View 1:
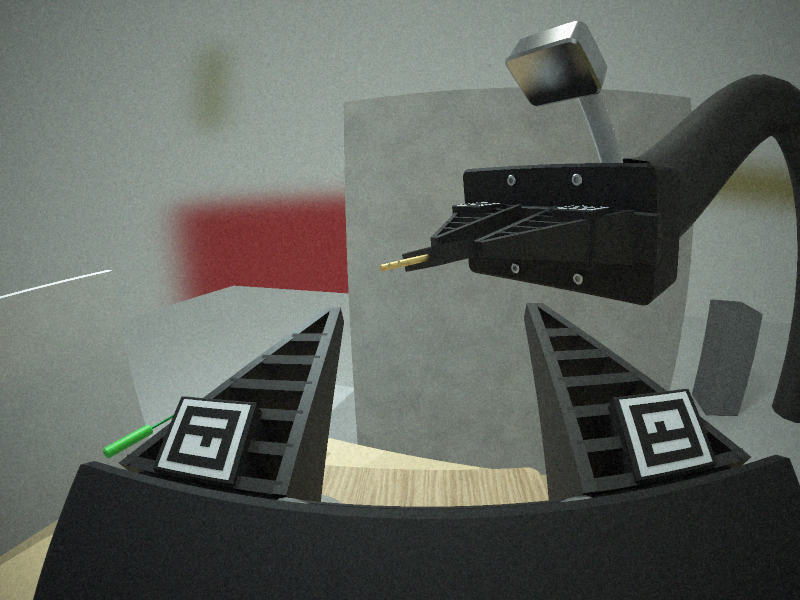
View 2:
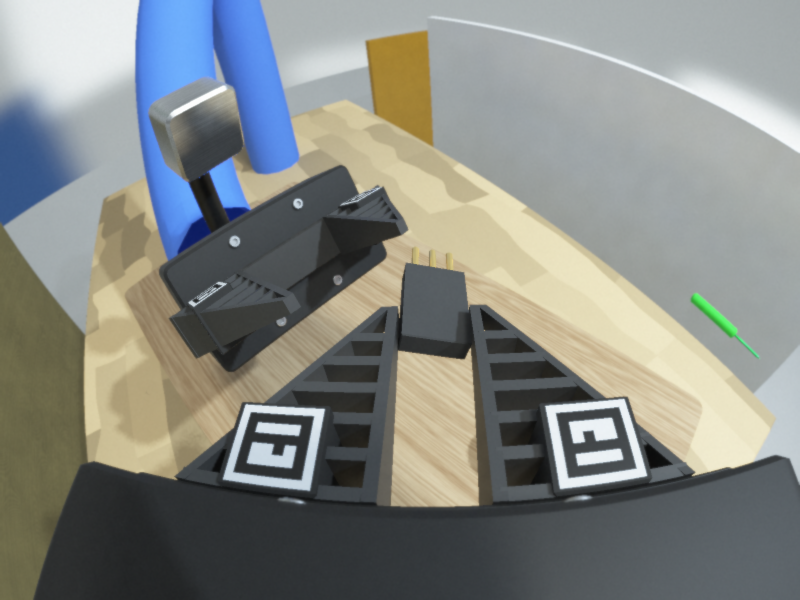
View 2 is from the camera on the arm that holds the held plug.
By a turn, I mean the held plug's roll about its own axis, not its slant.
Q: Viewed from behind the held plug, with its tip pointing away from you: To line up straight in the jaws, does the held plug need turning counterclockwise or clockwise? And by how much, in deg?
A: 14° counterclockwise

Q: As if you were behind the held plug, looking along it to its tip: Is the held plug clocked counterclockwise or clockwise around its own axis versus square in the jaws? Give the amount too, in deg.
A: 14° clockwise

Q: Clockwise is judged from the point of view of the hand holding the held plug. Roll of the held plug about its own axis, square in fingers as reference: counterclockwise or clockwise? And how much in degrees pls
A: 14° clockwise
